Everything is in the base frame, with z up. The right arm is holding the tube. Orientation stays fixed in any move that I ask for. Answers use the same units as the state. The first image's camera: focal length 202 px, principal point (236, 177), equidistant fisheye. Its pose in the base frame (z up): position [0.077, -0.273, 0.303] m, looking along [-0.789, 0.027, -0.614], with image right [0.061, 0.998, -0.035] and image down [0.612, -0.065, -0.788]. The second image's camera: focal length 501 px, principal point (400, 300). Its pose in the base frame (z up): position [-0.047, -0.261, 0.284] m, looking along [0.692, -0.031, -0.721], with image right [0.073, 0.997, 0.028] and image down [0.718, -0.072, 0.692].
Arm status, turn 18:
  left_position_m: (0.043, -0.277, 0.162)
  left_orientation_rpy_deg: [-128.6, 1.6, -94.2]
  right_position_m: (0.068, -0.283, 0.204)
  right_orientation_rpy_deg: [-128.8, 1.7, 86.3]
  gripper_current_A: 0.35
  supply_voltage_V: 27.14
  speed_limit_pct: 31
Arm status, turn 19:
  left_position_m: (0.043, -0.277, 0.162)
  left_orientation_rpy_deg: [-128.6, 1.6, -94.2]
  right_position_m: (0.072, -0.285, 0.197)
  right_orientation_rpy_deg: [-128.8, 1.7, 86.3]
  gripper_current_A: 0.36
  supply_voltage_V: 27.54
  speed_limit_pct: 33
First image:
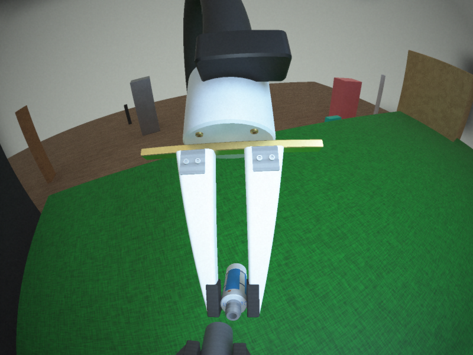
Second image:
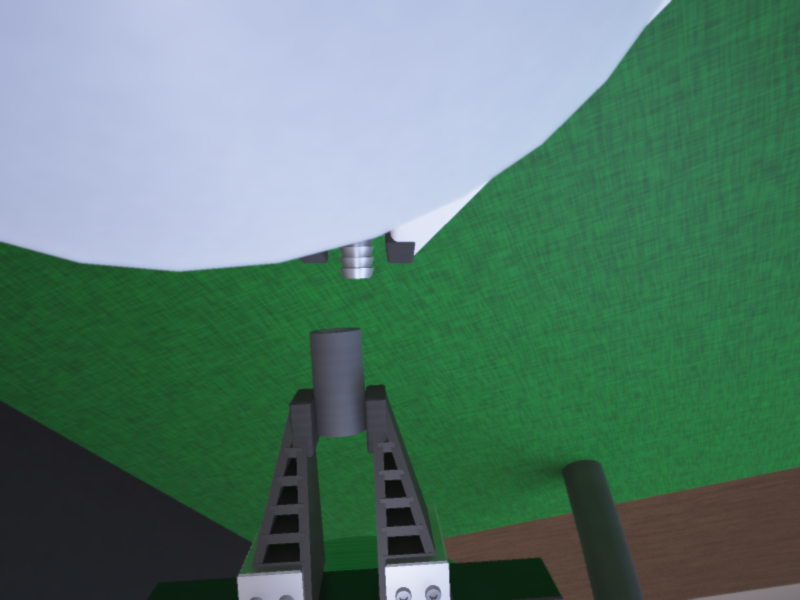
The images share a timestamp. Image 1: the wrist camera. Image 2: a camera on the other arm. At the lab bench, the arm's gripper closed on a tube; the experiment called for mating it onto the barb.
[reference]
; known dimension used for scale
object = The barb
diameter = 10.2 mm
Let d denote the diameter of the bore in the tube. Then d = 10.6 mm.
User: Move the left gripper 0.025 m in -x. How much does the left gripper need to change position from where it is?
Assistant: (-0.025, 0.000, 0.000)
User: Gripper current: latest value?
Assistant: 0.36 A
